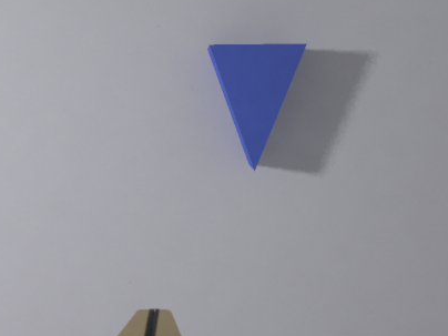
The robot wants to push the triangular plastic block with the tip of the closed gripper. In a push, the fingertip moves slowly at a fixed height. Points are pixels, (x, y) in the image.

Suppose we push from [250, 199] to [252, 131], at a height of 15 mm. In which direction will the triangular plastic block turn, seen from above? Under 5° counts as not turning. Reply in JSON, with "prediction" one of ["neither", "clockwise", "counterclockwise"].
{"prediction": "neither"}
